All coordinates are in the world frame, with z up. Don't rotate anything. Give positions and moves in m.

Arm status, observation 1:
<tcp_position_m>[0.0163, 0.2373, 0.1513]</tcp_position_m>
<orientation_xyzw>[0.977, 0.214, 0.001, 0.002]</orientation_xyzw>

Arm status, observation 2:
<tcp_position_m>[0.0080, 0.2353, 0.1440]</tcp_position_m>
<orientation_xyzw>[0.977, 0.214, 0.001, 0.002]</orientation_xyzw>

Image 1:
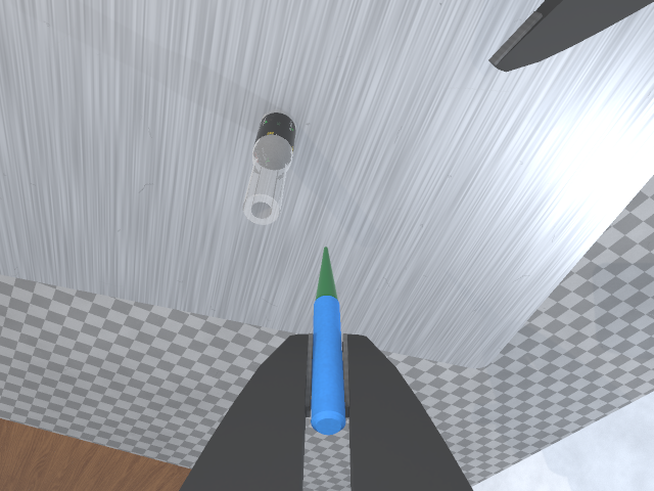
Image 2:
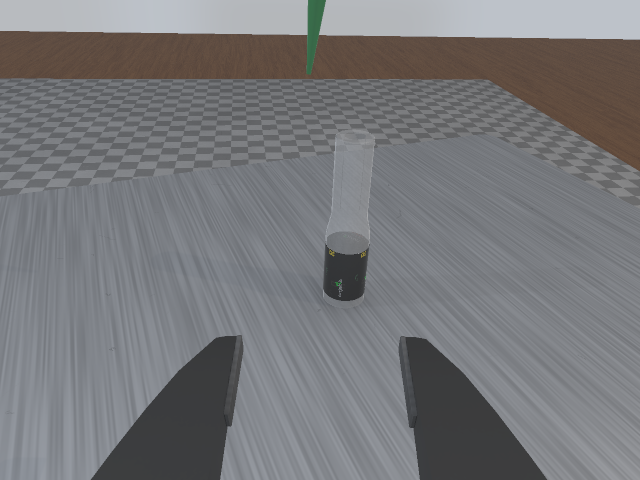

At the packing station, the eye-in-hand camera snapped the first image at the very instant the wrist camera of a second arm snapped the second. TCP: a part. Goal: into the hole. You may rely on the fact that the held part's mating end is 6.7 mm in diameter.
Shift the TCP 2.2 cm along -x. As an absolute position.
[-0.0140, 0.2353, 0.1440]
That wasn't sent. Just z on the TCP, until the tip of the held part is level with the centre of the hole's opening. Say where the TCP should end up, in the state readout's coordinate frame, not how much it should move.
[0.0080, 0.2353, 0.1182]
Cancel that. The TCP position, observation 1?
[0.0163, 0.2373, 0.1513]
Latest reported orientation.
[0.977, 0.214, 0.001, 0.002]
